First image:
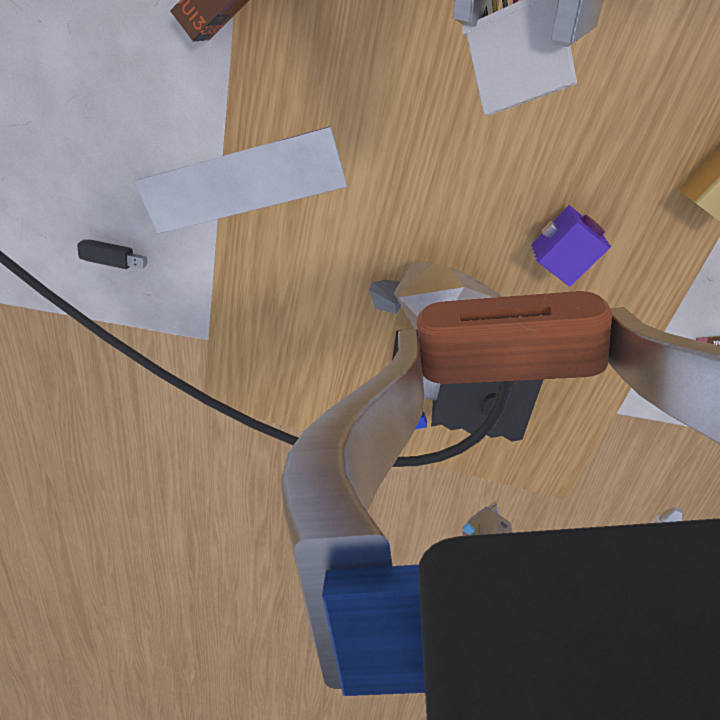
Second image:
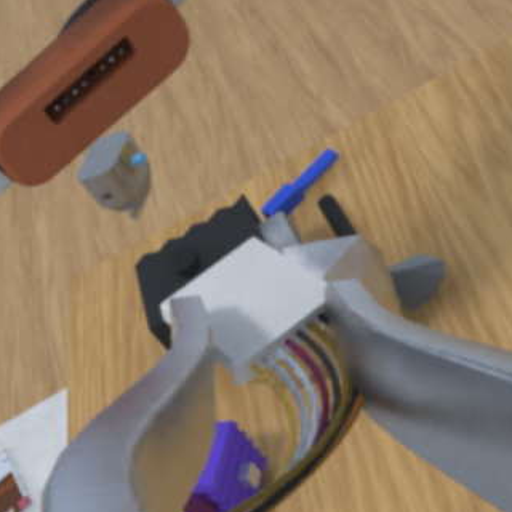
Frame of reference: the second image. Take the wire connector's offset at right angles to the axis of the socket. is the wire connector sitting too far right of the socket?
yes
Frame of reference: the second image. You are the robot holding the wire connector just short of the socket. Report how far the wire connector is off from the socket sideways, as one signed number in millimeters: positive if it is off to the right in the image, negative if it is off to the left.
+11.2 mm
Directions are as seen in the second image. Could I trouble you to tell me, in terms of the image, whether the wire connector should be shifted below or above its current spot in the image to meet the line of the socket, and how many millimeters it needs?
Above, 30.7 mm
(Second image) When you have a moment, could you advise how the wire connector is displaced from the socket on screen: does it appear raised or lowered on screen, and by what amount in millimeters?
Lowered, 30.7 mm
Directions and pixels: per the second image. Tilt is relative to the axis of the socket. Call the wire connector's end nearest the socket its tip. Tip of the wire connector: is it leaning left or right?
Left.
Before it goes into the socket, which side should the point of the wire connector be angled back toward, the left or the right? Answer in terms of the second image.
It should be angled back toward the right.
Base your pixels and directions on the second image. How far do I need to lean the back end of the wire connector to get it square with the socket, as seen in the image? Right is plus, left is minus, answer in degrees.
-18°
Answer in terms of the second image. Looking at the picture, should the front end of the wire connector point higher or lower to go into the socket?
lower
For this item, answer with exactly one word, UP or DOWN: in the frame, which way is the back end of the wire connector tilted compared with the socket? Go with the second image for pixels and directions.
DOWN
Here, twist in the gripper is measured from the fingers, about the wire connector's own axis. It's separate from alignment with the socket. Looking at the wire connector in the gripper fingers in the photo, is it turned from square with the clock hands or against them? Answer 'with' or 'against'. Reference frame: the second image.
against
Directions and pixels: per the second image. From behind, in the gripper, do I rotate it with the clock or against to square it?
with
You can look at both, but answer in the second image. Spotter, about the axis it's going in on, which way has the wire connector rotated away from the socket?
Clockwise
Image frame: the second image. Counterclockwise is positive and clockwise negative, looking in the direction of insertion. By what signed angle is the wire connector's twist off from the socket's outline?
-15°
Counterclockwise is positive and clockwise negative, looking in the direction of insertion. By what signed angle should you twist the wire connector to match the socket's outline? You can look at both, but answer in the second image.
+15°
